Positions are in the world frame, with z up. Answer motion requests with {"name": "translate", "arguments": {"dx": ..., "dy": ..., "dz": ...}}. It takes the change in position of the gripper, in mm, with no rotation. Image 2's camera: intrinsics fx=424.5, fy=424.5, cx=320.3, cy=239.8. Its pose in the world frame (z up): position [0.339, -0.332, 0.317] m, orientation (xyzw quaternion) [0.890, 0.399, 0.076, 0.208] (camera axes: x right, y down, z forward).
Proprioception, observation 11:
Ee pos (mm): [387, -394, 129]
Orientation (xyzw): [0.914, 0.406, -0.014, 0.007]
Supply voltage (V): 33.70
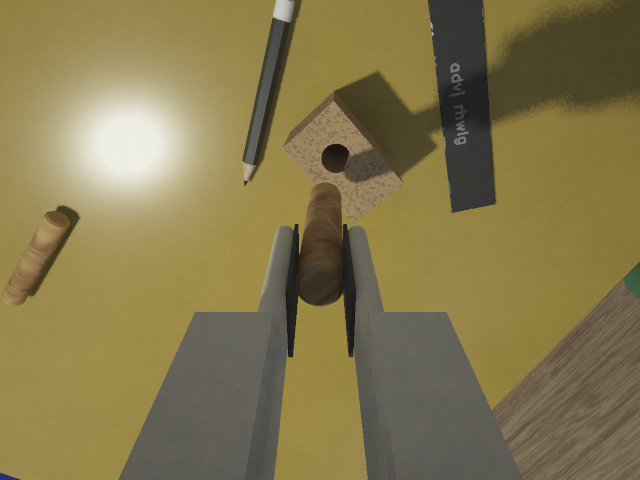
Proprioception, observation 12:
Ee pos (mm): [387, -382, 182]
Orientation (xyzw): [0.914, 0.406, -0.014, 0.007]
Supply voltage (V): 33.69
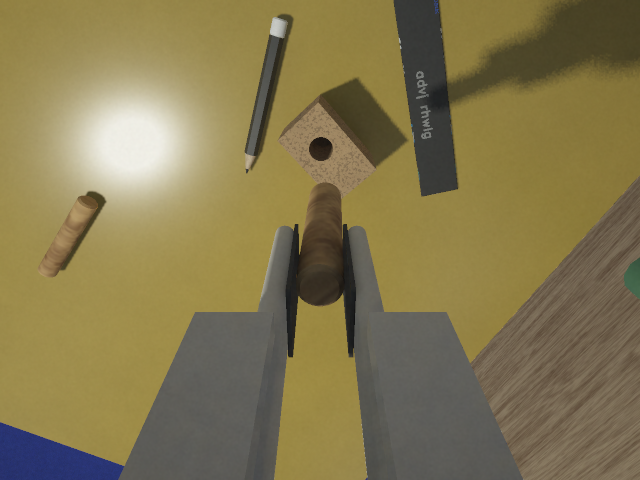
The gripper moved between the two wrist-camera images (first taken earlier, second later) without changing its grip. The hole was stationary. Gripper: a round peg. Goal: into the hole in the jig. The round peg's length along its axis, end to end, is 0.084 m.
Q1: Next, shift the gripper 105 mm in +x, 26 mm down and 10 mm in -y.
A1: {"name": "translate", "arguments": {"dx": 105, "dy": -10, "dz": -26}}
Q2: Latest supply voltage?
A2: 33.69 V
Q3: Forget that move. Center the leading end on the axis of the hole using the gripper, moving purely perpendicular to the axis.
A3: {"name": "translate", "arguments": {"dx": -6, "dy": 0, "dz": 0}}
